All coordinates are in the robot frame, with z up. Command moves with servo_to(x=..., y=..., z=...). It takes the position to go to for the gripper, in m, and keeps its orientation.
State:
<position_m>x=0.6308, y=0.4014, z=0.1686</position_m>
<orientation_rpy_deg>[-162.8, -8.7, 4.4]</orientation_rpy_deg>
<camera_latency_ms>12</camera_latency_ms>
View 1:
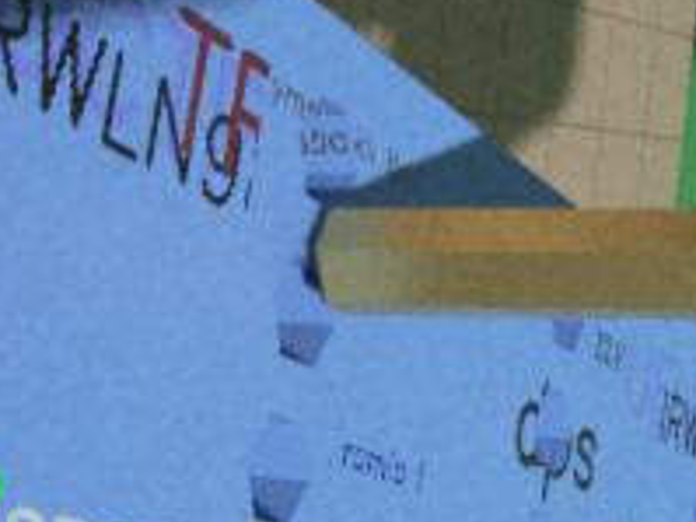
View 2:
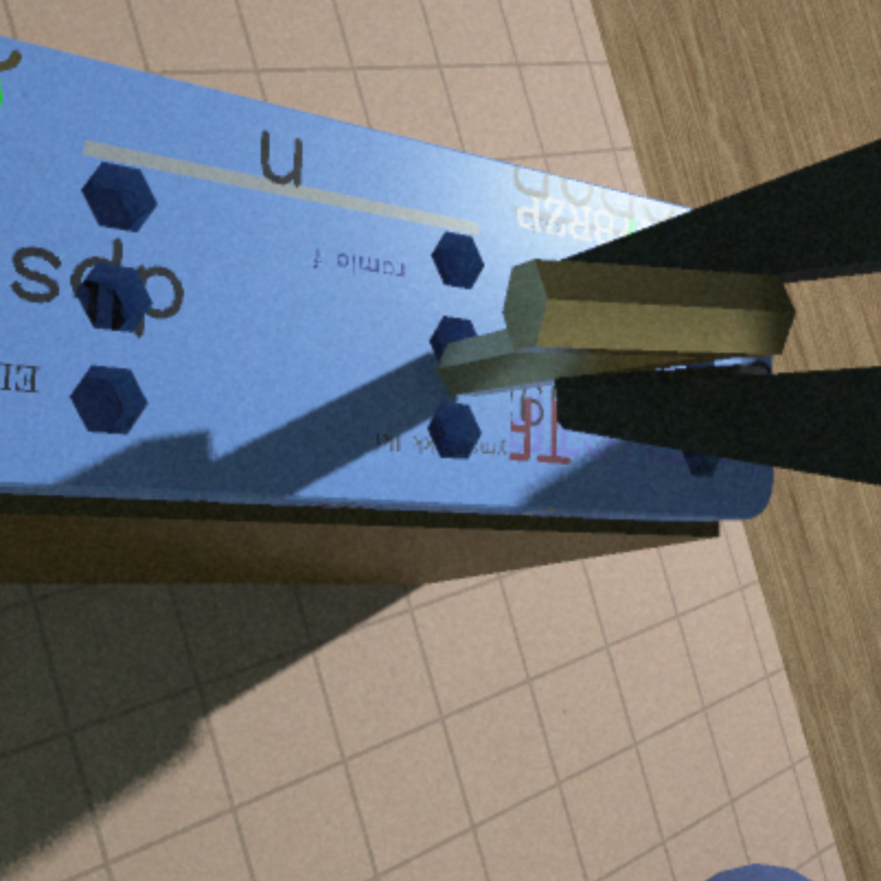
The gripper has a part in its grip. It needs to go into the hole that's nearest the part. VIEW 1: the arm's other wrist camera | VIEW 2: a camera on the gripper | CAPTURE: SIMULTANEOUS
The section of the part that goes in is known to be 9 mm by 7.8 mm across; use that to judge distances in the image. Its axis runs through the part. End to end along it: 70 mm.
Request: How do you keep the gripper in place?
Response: servo_to(x=0.6308, y=0.4014, z=0.1686)
